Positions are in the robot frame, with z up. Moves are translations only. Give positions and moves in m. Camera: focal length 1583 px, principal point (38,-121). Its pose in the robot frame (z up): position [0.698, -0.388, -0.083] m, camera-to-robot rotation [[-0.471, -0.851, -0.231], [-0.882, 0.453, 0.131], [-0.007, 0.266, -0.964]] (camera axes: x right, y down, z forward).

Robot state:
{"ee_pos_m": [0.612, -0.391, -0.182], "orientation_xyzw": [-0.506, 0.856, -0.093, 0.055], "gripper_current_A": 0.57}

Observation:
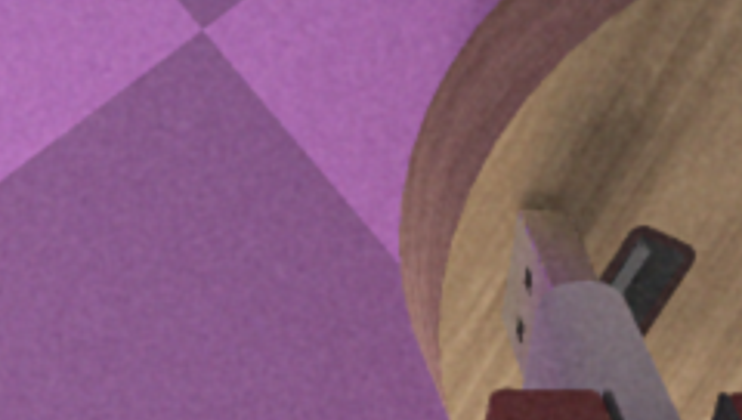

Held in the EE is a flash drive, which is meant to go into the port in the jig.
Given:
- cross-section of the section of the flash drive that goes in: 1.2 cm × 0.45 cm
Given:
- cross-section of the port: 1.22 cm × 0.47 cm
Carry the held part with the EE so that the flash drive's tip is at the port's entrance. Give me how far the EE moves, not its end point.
[-0.008, -0.006, -0.001]
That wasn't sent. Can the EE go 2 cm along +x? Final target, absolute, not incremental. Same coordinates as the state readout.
[0.632, -0.391, -0.182]
